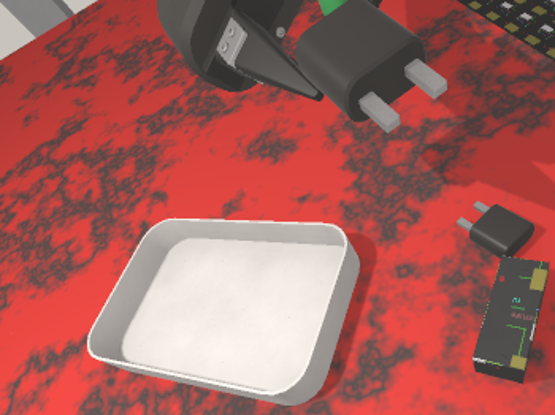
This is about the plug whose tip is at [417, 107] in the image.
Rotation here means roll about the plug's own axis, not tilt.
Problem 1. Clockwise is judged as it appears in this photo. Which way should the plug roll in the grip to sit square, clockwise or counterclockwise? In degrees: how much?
Counterclockwise, 29 deg

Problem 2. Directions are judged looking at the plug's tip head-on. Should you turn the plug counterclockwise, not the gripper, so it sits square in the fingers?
Yes

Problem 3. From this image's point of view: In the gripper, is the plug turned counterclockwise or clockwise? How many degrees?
Clockwise, 29 deg
